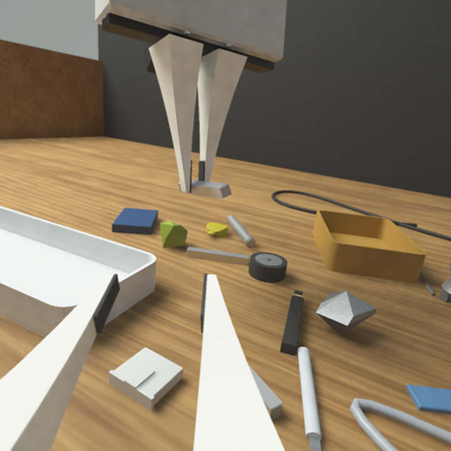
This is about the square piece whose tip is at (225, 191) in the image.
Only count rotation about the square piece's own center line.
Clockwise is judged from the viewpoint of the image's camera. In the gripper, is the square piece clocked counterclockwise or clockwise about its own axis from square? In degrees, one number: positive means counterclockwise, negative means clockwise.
25
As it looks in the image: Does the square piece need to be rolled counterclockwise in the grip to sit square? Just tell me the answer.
No
